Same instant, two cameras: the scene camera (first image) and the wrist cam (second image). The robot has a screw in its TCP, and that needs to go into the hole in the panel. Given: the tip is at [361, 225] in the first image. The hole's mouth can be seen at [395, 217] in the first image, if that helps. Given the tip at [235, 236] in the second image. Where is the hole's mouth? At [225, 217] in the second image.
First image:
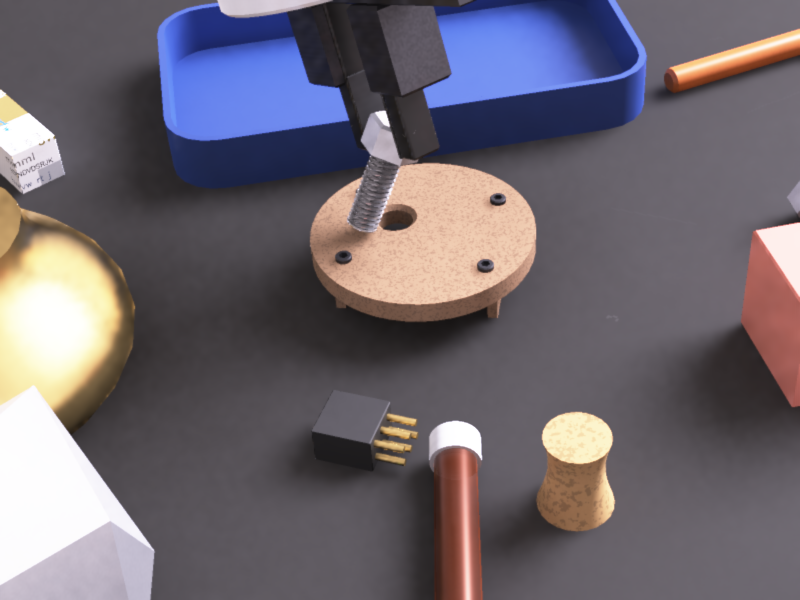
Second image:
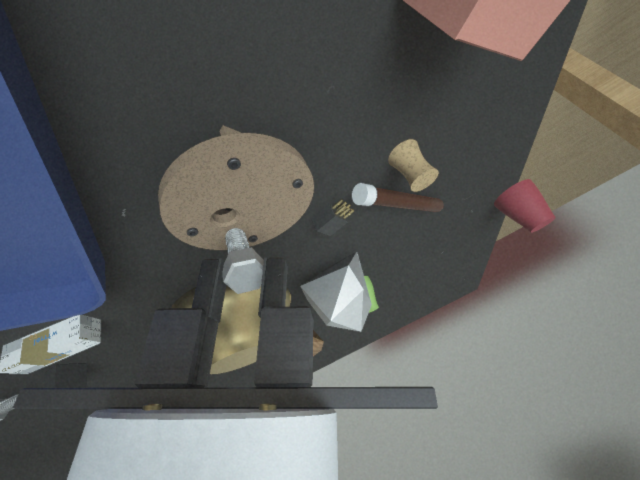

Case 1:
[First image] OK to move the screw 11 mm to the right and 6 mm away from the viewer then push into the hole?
No. Swing the screw's tail end 24° to the left and 11° toward the viewer, pivoting on its tip. Then make that move, and slide it straight in.
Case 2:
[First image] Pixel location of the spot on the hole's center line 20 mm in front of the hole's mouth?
[390, 164]
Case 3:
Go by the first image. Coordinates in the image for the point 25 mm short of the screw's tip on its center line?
[388, 153]
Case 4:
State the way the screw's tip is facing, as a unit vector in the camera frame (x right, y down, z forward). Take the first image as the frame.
[-0.33, 0.83, 0.45]
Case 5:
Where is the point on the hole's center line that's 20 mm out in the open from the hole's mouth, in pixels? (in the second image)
[235, 252]
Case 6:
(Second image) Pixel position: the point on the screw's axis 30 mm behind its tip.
[244, 270]
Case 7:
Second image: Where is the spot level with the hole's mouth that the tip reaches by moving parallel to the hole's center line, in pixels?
[233, 231]
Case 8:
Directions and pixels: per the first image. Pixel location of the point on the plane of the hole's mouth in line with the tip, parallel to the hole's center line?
[362, 233]
